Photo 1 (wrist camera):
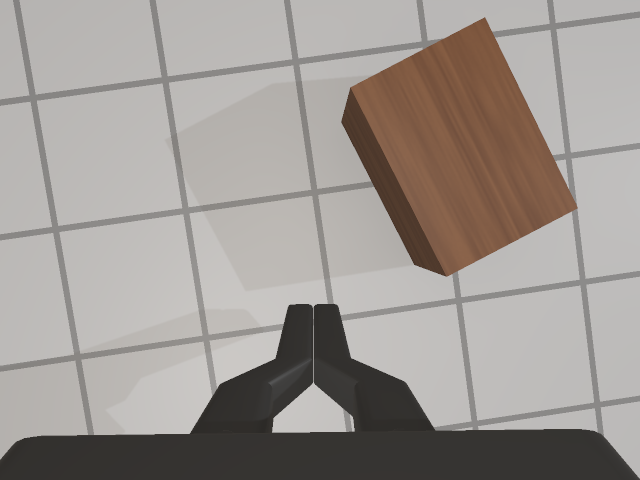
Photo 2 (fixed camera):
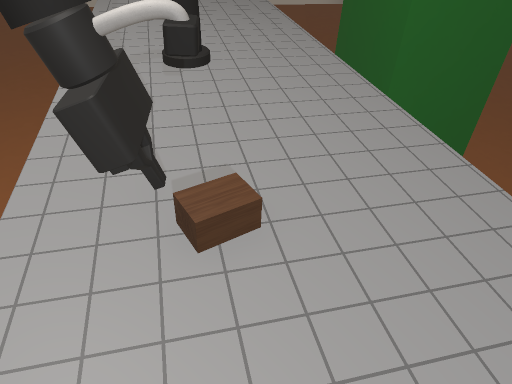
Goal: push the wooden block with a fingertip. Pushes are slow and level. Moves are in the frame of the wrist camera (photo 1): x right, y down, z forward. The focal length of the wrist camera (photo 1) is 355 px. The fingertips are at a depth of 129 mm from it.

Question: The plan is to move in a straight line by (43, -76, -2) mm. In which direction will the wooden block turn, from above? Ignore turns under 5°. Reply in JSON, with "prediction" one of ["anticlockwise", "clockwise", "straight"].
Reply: {"prediction": "clockwise"}
